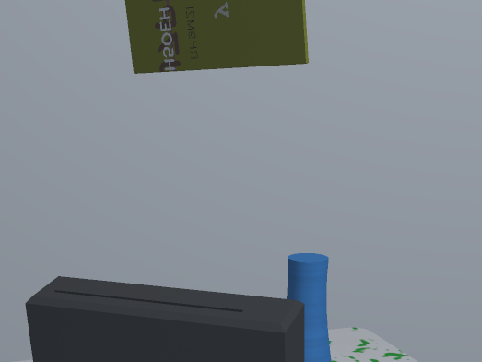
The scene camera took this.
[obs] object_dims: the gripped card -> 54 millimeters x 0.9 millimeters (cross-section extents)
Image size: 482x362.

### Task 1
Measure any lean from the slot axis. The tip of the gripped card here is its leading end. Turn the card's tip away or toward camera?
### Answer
away
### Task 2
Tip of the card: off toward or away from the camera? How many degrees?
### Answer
Toward, 6°
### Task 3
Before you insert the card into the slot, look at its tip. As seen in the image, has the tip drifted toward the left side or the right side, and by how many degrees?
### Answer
The right side, 3 degrees
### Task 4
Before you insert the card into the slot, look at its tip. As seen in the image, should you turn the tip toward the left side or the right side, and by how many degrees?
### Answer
The left side, 3 degrees
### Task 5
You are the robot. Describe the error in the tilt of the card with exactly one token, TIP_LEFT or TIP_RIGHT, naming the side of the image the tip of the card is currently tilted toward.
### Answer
TIP_RIGHT
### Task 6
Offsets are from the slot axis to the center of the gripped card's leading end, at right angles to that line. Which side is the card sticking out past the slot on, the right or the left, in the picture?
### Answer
right
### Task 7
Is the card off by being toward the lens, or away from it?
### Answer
Toward the lens, 8.8 mm.
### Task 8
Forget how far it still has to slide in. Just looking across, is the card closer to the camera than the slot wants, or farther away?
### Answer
closer
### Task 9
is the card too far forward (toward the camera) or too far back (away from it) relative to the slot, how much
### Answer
too far forward, 8.8 mm
